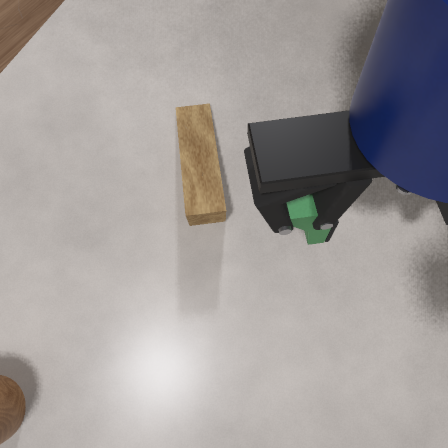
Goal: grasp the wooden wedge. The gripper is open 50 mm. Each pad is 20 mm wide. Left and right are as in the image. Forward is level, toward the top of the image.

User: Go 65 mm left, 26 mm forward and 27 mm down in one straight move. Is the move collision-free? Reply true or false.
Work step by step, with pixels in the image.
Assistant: Path of the gripper's tip: (380, 213) to (228, 174)
Height above the table: 74 mm to 47 mm
Nothing is in the way.
Answer: true
